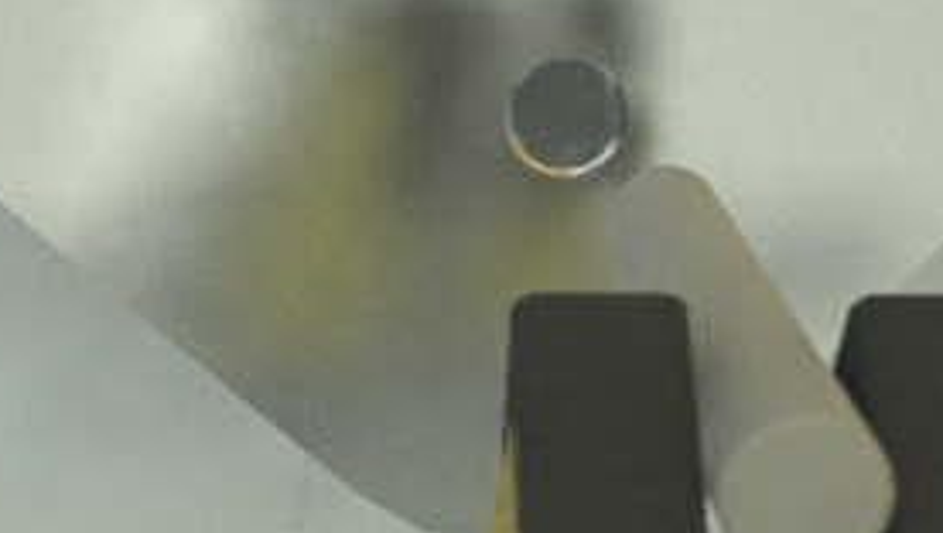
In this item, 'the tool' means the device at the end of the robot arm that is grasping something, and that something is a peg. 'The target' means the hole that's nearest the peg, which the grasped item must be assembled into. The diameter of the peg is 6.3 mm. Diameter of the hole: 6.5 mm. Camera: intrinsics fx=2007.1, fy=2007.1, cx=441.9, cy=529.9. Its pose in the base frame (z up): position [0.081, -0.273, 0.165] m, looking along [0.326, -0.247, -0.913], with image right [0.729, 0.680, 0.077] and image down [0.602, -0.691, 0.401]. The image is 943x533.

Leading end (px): (664, 220)
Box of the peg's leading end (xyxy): [609, 164, 720, 275]
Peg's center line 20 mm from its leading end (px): (712, 315)
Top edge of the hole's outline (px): (567, 60)
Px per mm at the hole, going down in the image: 16.9
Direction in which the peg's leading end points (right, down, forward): [-0.01, -0.37, 0.93]
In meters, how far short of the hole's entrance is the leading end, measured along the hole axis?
Can't tell exactly when looking along the axis: roughly 0.0000 to 0.0130 m. A look from the side would help.
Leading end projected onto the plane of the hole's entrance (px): (635, 178)
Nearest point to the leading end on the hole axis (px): (590, 154)
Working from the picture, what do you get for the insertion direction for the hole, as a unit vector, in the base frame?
[0.00, 0.00, -1.00]
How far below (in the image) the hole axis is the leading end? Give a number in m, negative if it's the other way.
0.0038
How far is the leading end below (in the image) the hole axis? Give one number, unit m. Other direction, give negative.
0.0038
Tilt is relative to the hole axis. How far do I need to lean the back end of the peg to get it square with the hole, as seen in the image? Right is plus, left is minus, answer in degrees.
4°
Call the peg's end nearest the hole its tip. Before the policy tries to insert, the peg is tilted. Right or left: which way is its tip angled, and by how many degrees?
Right, 4 degrees
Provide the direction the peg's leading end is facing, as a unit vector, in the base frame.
[0.08, 0.02, -1.00]
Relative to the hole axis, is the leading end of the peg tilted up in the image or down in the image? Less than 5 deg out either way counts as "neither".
neither
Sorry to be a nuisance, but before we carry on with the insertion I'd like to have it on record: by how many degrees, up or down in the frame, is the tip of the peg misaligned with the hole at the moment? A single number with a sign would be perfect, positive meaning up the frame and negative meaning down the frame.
-2°
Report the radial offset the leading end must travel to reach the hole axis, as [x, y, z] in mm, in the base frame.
[-5.7, -0.1, 0.0]
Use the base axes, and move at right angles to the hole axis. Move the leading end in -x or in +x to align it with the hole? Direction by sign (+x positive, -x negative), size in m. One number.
-0.0057
